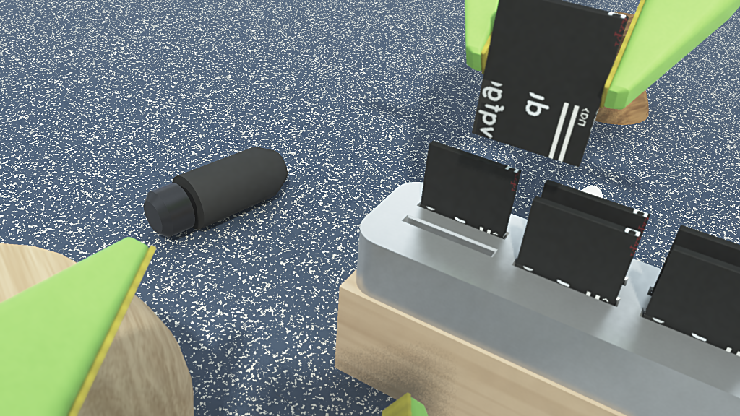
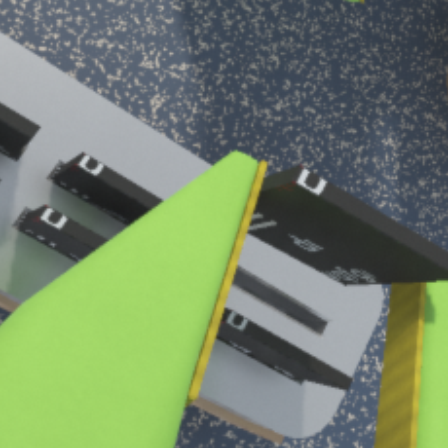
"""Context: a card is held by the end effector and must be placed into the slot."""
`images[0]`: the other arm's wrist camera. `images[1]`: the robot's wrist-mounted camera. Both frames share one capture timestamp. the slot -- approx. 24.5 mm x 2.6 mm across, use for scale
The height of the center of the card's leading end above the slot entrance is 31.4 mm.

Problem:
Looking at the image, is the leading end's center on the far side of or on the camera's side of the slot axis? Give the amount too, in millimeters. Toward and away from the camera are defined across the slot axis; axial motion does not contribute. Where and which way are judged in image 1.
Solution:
Camera's side, 5.7 mm
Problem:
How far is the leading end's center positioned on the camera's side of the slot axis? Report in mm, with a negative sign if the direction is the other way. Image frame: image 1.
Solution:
5.7
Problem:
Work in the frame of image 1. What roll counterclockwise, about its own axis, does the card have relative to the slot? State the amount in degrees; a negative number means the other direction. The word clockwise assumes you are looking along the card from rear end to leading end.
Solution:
3
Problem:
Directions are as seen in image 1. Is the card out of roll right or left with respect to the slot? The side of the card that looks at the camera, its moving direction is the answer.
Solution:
Right
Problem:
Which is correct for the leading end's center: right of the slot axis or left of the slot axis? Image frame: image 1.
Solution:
Right
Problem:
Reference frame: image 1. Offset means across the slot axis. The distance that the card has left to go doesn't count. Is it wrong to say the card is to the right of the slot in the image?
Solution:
No
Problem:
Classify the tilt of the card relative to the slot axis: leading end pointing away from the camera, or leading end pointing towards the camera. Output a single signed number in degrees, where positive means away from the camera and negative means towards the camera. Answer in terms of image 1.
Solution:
1
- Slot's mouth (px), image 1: (448, 234)
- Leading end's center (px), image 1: (525, 148)
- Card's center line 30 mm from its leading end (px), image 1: (560, 12)
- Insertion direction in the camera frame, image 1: [-0.07, 0.82, 0.57]
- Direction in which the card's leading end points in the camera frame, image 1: [-0.08, 0.80, 0.60]
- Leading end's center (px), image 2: (279, 242)
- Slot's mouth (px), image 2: (271, 297)
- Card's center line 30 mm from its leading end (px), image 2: (377, 226)
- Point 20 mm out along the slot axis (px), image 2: (318, 299)
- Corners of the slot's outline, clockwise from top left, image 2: (218, 257), (329, 322), (322, 335), (210, 270)
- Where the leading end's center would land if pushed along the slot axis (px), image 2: (210, 248)
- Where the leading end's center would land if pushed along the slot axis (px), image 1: (497, 259)
